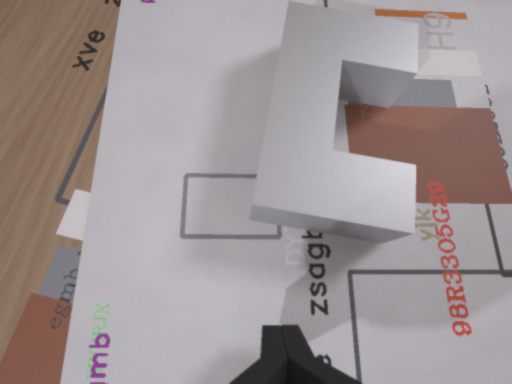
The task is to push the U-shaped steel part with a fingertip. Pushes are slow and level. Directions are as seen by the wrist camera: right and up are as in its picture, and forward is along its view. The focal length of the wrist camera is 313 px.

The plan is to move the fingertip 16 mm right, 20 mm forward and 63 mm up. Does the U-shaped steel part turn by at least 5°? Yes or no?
No

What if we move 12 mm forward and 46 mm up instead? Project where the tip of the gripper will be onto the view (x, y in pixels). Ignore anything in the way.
(277, 227)

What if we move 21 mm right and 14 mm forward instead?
(324, 330)

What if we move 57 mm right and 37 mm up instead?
(422, 254)

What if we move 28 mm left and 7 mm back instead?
(208, 355)
